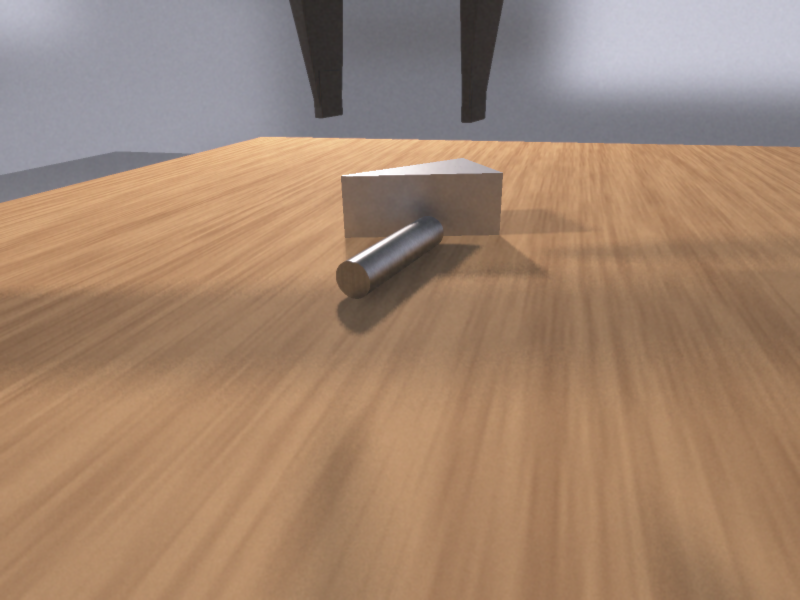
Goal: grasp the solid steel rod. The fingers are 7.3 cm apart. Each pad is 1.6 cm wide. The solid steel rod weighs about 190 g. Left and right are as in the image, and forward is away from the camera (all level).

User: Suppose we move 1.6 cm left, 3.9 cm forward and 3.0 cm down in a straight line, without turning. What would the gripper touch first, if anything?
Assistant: Nothing
